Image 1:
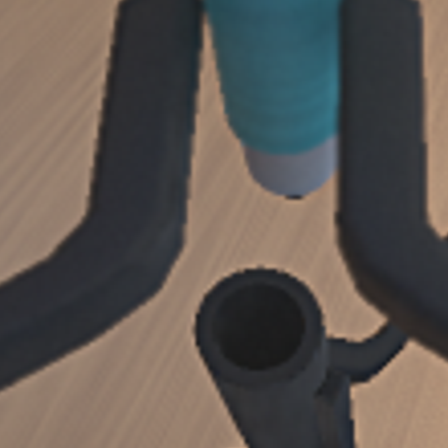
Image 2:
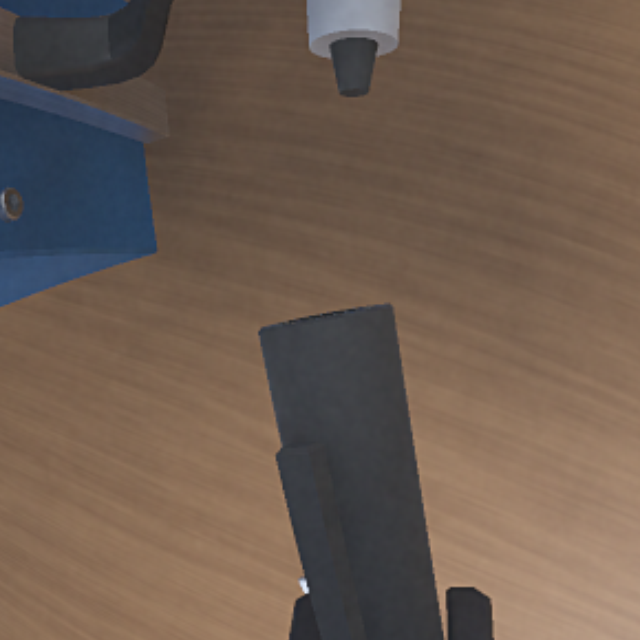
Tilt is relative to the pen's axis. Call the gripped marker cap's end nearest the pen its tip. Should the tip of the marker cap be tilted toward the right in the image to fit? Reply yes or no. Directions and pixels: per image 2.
yes

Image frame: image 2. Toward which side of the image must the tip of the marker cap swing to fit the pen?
Right

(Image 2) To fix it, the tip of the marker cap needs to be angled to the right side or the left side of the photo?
It needs to be angled to the right side.

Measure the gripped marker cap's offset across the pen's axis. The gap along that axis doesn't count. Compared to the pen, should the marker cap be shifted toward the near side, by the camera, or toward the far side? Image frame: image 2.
Toward the near side, 5.6 mm.

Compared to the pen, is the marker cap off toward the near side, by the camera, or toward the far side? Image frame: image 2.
Toward the far side, 5.6 mm.

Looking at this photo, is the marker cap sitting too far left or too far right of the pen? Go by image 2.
It's sitting too far left.

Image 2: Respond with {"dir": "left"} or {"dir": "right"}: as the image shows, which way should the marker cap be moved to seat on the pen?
{"dir": "right"}
